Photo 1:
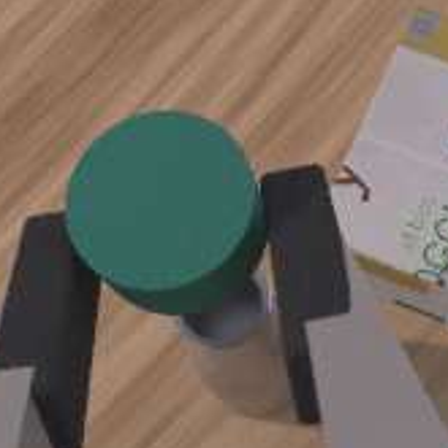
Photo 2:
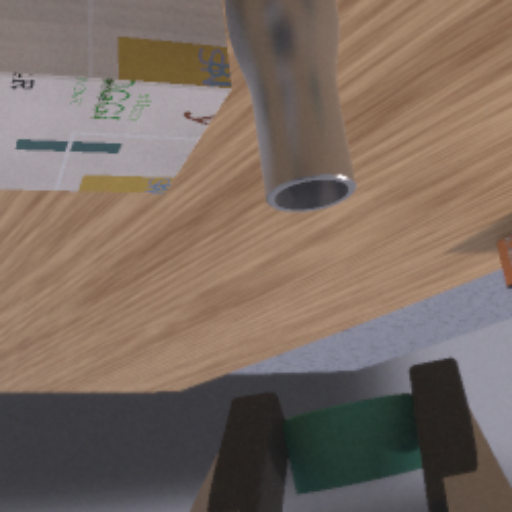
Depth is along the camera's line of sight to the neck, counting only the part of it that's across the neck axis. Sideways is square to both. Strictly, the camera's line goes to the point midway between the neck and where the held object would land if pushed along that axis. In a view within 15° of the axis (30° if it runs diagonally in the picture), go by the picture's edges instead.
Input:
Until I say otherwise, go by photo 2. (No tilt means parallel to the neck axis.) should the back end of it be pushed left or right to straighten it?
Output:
left
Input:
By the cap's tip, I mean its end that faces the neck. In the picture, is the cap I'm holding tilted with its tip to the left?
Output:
Yes
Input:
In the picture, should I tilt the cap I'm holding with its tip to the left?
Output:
No
